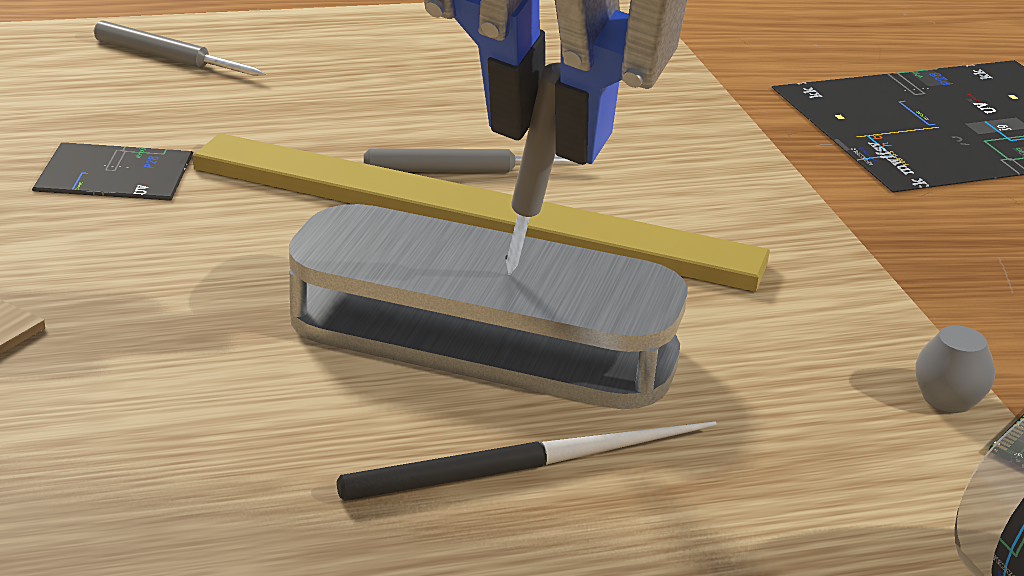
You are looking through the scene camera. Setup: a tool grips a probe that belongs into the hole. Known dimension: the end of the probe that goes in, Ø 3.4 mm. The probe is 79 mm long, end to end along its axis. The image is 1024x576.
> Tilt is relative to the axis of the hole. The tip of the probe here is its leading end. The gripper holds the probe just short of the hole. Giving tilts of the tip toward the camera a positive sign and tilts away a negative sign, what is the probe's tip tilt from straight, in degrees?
-19°

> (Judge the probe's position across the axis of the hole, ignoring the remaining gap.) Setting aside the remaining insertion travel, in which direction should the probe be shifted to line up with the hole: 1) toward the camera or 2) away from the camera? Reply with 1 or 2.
2

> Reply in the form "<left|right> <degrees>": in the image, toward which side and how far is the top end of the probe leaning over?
right 7

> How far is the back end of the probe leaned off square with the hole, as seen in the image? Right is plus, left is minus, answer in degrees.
7°
